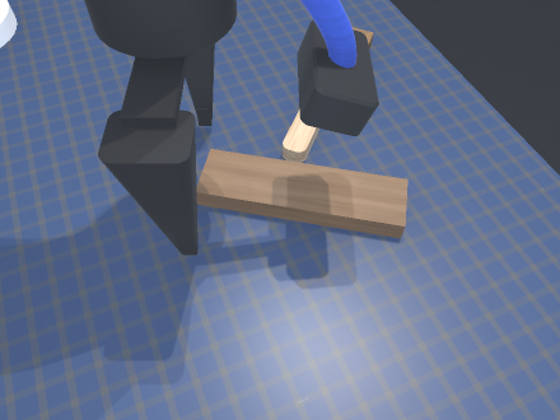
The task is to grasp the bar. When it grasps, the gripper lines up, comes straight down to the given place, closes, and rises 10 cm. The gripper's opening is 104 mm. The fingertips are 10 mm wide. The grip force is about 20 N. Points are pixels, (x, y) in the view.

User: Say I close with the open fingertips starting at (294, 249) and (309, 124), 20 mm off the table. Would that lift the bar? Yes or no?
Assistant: No
